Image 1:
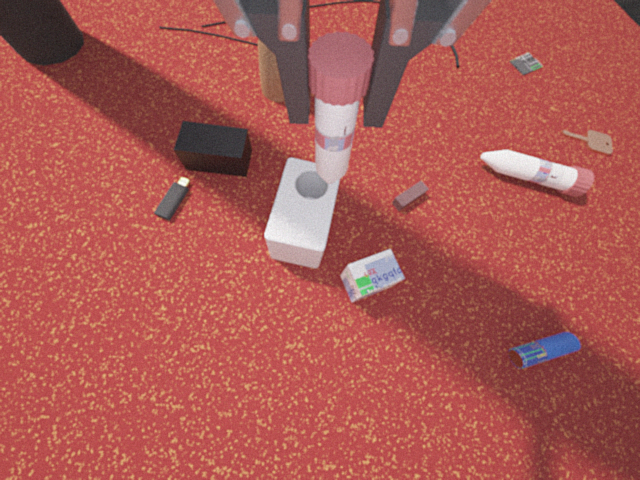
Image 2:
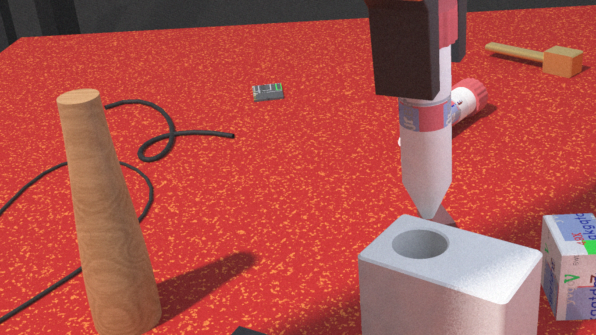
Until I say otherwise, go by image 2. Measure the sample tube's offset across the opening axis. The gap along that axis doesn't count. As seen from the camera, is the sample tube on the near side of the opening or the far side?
far
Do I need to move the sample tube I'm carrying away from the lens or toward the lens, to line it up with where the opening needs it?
I need to move it toward the lens.
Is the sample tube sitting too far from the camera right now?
Yes
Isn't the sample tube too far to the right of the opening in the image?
Yes
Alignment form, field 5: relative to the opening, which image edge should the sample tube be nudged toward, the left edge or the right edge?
Left edge
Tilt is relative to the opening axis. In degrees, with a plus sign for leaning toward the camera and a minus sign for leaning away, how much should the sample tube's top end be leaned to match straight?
-4.1°
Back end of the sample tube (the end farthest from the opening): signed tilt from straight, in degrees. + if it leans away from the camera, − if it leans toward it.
-4.1°
